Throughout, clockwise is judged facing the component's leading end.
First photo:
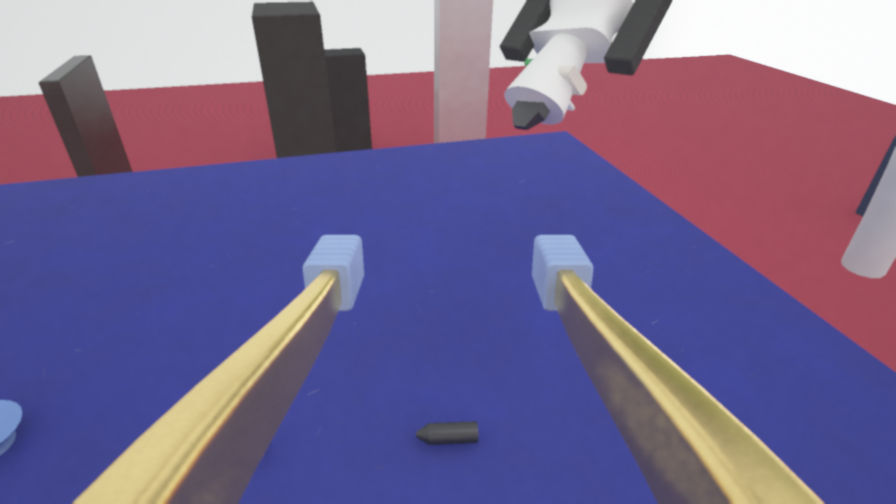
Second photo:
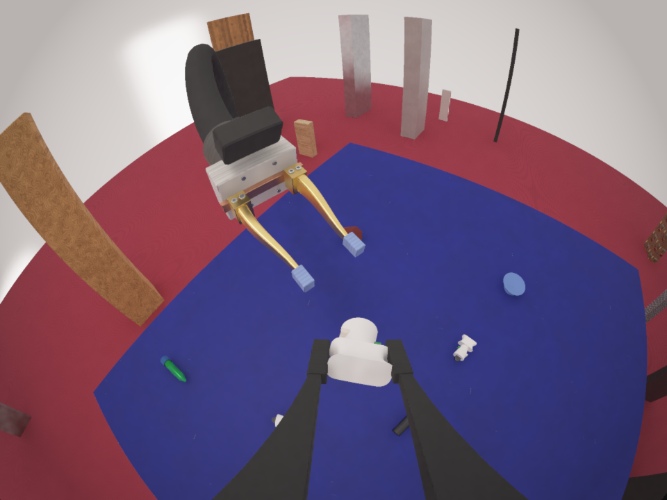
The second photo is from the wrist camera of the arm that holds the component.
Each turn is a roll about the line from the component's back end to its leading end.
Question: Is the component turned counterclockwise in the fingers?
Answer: Yes
